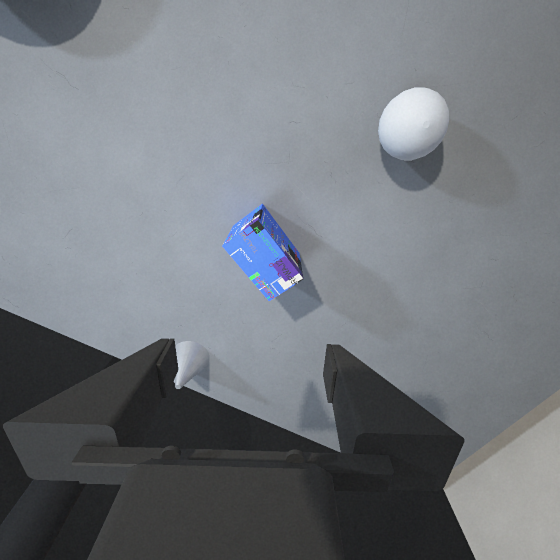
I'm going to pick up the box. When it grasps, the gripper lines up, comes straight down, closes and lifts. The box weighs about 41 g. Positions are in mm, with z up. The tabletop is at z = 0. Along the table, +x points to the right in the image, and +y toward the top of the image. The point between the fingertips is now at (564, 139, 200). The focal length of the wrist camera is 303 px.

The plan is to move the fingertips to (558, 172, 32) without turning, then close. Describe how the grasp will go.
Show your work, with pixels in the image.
Open fingertips: (223, 204) and (296, 207)
Their height above the table: 32 mm
Way in: clear.
The fingers overlap it by 35 mm from their tips.
They meet a corner or a slope.
That's too steep for friction to hold.
Answer: It slips out as the fingers close.
